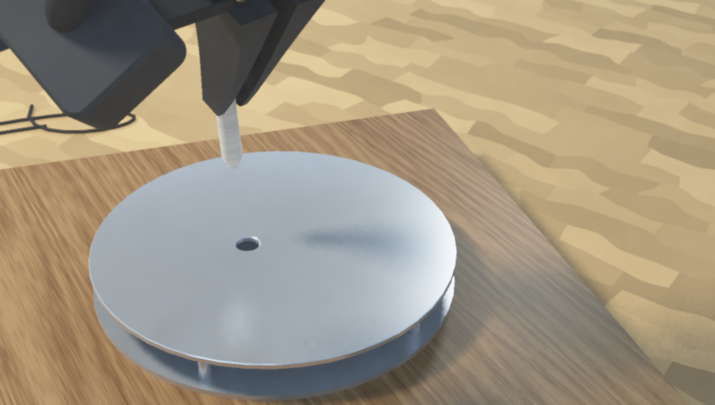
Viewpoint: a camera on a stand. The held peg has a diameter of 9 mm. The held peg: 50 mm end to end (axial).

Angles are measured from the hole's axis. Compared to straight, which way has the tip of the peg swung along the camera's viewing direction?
Toward the camera

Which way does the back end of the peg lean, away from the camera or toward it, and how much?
Away from the camera, 6 degrees.

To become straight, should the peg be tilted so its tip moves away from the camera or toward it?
It should be tilted so its tip moves away from the camera.

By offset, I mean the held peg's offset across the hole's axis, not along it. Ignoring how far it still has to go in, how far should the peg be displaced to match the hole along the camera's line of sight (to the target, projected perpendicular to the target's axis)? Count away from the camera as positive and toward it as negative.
-6.0 mm

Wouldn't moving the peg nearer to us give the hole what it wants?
Yes

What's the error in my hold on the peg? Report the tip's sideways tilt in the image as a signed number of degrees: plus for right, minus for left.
4°

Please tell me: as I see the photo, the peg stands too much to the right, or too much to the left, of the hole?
Too much to the left

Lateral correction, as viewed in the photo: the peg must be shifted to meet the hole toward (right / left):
Right

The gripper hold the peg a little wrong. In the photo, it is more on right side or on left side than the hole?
Left side
